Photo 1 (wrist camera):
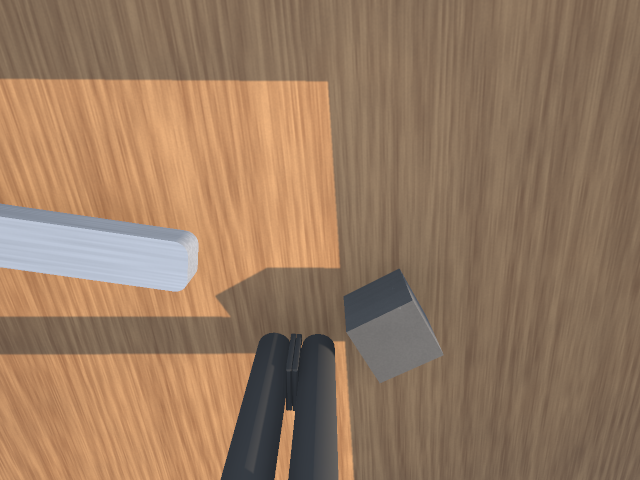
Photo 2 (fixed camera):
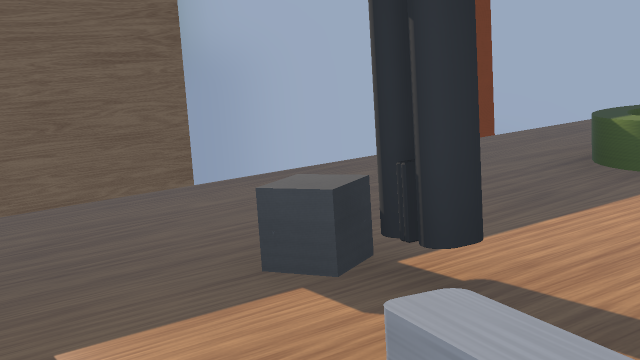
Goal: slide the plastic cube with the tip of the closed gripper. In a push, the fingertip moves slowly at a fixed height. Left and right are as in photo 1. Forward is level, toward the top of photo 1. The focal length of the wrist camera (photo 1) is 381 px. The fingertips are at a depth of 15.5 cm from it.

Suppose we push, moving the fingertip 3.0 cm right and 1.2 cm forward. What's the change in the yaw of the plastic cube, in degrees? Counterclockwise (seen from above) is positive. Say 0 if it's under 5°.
0
